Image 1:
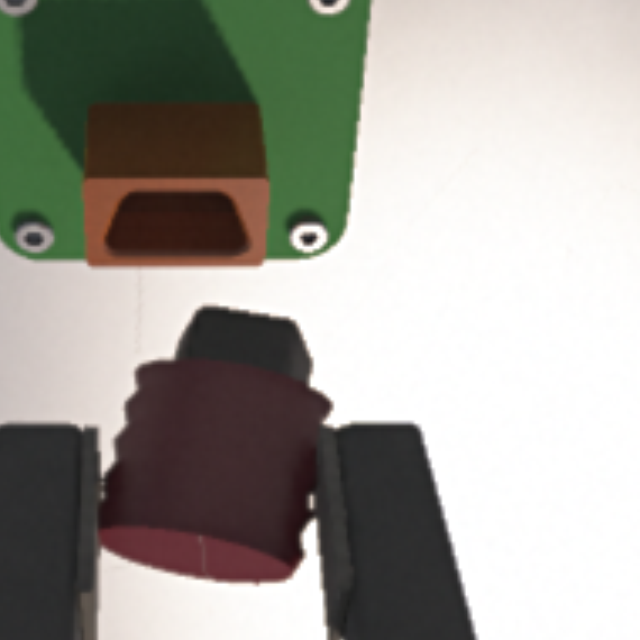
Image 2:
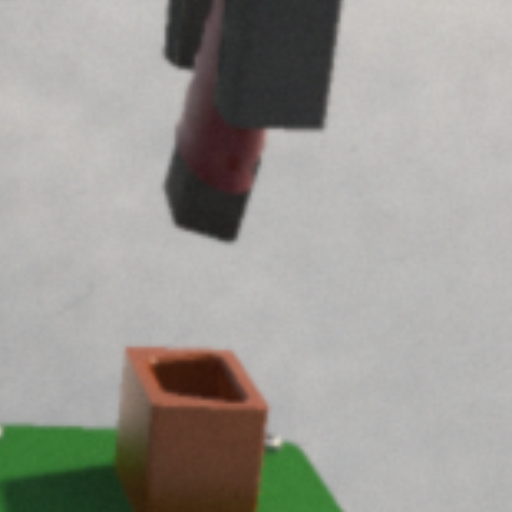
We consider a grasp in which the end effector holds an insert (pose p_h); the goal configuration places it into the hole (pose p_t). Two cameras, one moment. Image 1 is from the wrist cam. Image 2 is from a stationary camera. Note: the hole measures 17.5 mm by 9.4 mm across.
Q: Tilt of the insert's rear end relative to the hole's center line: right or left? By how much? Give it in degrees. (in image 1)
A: Left, 14 degrees

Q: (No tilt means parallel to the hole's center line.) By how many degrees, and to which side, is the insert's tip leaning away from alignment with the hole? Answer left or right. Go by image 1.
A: 14 degrees, right

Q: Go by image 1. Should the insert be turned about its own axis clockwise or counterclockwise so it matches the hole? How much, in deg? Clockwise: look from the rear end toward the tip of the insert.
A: 0 degrees

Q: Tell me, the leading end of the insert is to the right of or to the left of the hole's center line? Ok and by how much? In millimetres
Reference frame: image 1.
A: Right, 7.7 mm

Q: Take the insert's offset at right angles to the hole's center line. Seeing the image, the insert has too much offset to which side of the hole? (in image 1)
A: The right

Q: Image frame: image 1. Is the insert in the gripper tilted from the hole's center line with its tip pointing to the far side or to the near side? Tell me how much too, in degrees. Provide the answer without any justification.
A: Near side, 6 degrees

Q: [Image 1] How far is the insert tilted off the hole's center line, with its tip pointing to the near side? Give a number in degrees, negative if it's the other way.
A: 6
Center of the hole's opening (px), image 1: (176, 224)
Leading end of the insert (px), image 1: (248, 331)
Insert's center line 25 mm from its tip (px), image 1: (201, 521)
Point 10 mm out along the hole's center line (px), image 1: (177, 278)
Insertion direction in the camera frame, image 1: [0.01, -0.71, 0.71]
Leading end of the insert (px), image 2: (196, 211)
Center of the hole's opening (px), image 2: (194, 376)
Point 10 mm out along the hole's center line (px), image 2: (202, 298)
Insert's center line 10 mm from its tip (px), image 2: (218, 139)
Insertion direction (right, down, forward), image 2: [-0.03, 0.95, 0.32]
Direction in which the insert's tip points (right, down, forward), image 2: [-0.15, 0.84, 0.52]
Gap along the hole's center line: 18.9 mm
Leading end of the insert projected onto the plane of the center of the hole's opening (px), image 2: (181, 356)
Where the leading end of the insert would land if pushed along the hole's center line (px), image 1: (239, 223)

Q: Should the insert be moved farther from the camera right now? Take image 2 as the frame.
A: No

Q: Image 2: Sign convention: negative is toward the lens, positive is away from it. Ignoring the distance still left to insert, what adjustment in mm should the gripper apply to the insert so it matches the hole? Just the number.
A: -7.5
